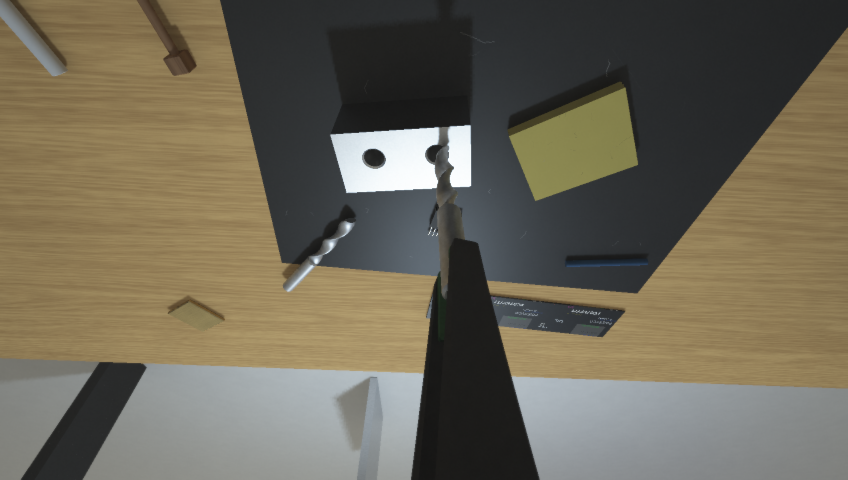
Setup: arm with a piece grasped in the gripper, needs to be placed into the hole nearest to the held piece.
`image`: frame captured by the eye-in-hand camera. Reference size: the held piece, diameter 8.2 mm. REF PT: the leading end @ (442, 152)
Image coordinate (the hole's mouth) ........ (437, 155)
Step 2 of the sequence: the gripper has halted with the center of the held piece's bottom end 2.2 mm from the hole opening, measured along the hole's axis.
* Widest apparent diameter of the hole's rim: 21 px
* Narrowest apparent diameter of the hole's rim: 18 px
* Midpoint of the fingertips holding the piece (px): (454, 262)
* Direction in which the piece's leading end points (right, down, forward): [-0.01, -0.61, 0.80]
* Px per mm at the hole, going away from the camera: 1.9
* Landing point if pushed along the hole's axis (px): (442, 149)
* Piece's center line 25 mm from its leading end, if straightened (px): (442, 187)

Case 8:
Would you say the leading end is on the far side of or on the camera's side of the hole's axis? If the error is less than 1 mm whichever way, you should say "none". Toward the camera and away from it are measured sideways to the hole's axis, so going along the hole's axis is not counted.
Camera's side

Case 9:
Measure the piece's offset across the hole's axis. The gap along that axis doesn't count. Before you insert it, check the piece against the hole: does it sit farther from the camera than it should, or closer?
Closer

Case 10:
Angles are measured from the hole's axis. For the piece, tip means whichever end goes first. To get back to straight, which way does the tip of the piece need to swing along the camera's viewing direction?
Toward the camera

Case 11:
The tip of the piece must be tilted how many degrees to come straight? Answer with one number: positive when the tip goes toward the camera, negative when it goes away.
+7°

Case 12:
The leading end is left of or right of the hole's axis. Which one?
Right

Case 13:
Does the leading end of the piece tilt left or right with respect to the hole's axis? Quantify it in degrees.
2° left

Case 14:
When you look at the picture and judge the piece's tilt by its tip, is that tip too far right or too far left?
The tip is too far left.
